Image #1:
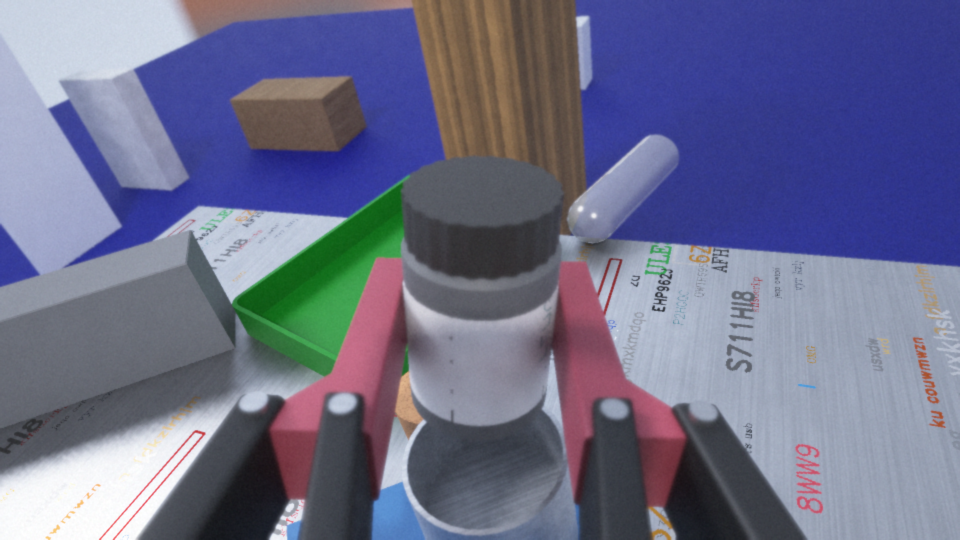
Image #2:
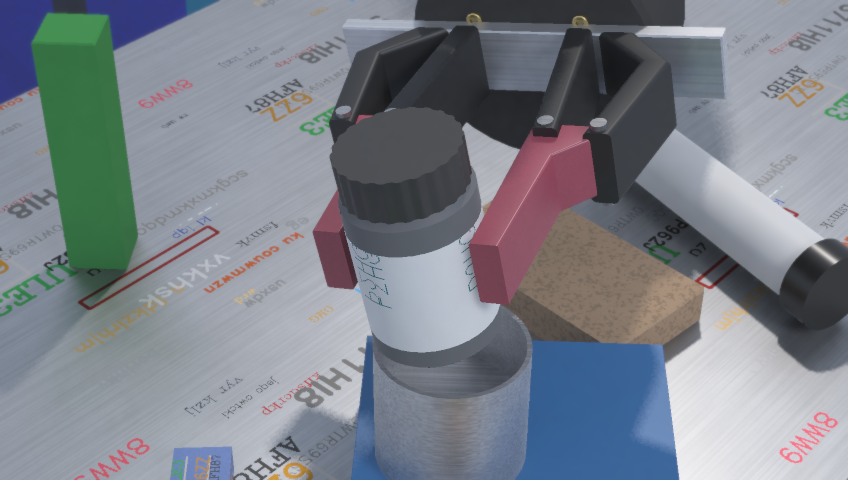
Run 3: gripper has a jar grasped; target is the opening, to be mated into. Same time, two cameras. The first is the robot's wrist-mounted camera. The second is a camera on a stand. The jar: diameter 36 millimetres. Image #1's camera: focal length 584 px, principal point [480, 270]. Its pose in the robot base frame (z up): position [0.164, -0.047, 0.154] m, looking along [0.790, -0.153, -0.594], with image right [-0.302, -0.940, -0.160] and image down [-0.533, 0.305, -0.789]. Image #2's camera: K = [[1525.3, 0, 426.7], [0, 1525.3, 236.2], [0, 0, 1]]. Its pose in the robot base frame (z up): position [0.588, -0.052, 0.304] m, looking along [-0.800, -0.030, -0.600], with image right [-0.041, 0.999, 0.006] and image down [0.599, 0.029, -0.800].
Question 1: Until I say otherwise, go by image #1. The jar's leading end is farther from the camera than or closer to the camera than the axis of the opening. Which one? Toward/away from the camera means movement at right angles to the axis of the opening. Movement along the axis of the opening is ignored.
Farther
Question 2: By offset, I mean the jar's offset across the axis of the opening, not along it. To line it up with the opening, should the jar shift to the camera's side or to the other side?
the camera's side
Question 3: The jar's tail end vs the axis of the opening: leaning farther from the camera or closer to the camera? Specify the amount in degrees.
Farther, 1°
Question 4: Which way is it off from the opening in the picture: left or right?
Right
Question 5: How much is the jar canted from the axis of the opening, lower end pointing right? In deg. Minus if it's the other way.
-11
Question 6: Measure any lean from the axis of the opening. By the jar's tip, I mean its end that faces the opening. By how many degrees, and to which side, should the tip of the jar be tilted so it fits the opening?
11° to the right
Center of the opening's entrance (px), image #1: [484, 454]
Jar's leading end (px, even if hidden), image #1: [478, 392]
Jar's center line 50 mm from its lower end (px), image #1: [481, 230]
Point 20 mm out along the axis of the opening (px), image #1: [471, 405]
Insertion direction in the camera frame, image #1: [0.16, 0.79, 0.59]
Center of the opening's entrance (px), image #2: [452, 344]
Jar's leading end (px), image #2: [438, 328]
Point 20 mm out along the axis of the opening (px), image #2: [453, 289]
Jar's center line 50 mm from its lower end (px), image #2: [404, 178]
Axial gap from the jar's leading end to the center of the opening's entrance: 14 mm
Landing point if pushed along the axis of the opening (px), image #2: [438, 365]
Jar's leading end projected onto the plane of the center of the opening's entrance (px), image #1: [486, 424]
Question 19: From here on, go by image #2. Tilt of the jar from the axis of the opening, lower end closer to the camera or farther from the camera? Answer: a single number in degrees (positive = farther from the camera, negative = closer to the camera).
0
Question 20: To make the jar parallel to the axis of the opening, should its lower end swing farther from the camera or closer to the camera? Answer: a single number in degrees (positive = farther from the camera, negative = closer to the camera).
0
